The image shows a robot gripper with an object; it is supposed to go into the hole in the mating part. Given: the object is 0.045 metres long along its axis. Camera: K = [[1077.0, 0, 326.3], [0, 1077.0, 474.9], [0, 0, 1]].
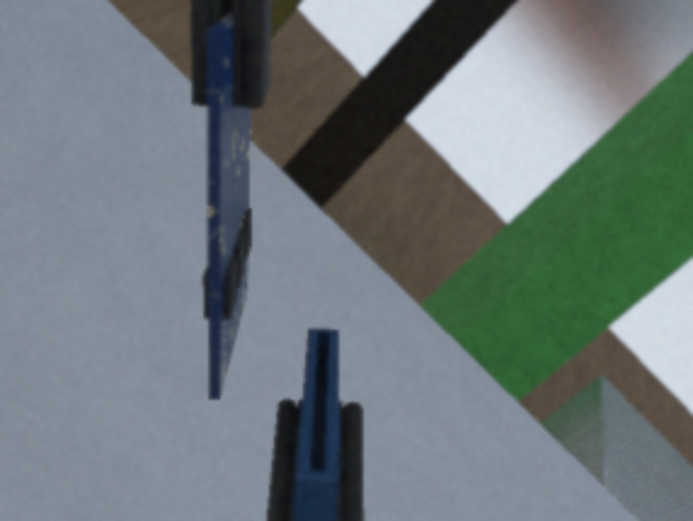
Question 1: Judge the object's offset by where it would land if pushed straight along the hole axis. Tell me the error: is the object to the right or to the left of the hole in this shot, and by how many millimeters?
To the left, 13 millimeters
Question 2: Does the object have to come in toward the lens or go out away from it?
in
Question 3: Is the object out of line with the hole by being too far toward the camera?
No
